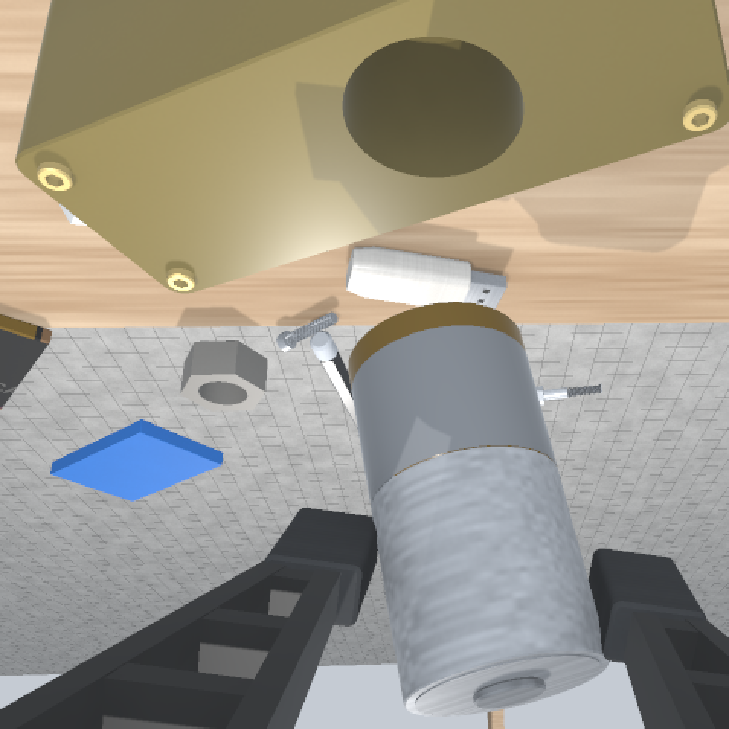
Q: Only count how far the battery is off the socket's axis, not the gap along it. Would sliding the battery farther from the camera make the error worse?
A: Yes
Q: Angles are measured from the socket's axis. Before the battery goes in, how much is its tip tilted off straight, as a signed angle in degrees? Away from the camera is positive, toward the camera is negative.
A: +3°
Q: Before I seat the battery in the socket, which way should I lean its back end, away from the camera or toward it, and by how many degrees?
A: Away from the camera, by 3 degrees.
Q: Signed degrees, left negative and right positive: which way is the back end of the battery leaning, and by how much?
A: +10°
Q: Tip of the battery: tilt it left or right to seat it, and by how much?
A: Right by 10°
